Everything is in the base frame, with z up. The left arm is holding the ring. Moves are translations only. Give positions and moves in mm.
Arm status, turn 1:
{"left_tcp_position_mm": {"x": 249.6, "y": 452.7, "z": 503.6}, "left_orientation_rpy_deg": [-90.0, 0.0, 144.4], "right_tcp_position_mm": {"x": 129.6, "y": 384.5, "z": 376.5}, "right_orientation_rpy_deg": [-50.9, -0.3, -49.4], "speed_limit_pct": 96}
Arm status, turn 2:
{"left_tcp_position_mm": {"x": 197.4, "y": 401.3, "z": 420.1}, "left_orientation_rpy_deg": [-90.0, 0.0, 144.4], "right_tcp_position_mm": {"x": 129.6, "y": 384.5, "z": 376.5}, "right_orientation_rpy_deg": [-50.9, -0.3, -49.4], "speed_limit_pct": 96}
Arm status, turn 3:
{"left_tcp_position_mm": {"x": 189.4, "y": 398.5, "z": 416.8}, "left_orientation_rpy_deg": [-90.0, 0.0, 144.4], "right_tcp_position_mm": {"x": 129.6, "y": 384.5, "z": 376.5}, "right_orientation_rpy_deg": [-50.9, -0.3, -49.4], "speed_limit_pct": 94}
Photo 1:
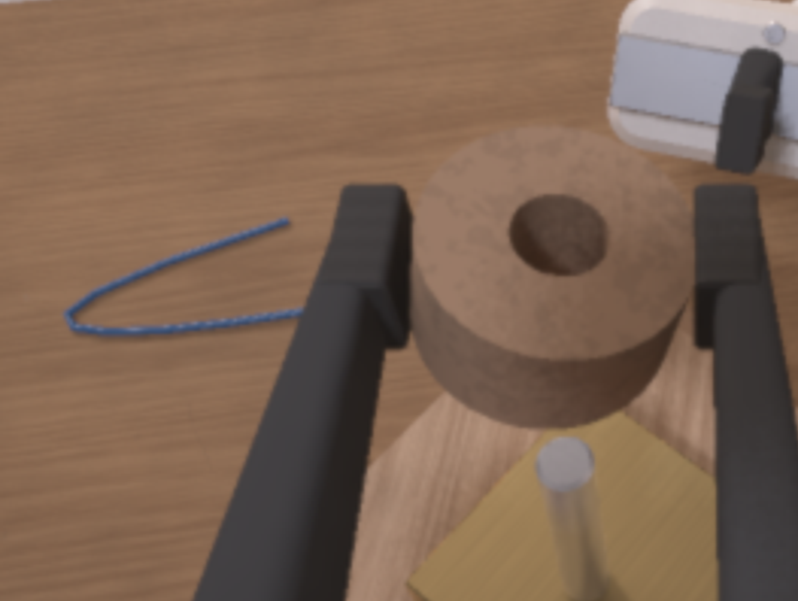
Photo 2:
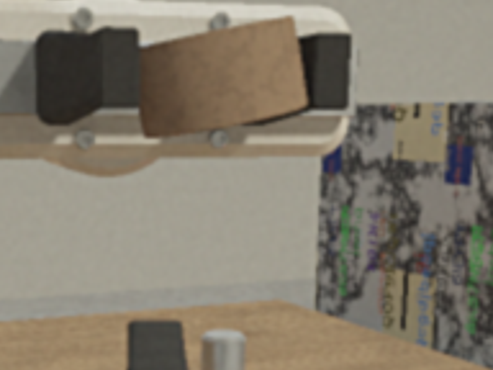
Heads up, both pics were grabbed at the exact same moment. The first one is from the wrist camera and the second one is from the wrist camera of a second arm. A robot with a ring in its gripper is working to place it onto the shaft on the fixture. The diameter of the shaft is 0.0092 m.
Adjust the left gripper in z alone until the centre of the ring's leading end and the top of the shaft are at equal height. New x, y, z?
{"x": 189.4, "y": 398.5, "z": 374.2}
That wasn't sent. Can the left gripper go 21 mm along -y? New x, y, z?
{"x": 189.4, "y": 377.5, "z": 416.8}
